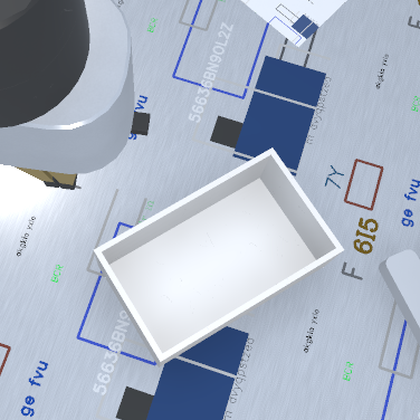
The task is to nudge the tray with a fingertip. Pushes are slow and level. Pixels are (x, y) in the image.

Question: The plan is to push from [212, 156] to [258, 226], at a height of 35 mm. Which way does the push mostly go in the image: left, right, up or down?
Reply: down

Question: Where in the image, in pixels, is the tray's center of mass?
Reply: [214, 260]

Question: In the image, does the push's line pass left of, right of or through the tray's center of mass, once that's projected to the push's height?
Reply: Right of it

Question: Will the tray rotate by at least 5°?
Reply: Yes
